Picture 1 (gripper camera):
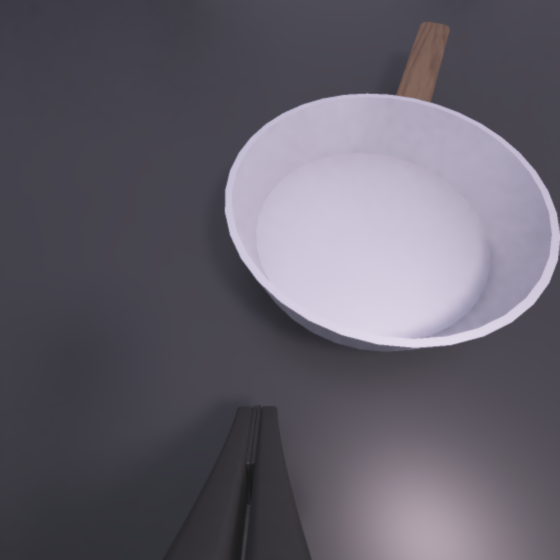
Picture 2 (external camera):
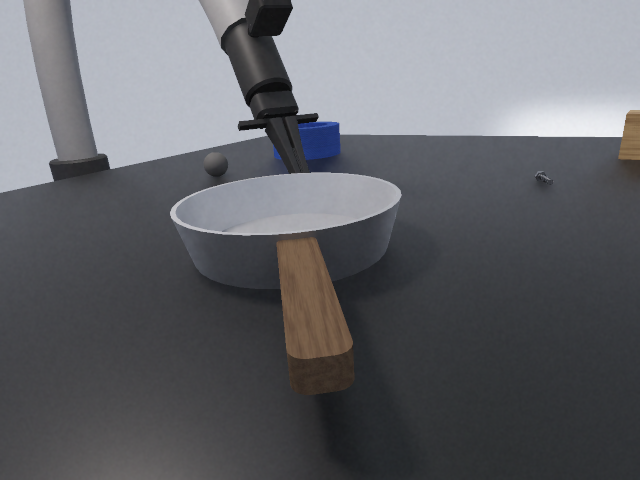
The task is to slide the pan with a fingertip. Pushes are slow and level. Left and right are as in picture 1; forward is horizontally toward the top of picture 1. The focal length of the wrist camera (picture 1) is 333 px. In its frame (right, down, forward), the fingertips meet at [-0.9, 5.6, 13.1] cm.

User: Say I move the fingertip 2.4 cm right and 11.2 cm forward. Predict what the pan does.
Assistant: It slides, and turns clockwise by about 25° (seen from above).

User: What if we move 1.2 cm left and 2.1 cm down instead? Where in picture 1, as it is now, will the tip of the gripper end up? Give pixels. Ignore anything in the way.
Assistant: [234, 426]
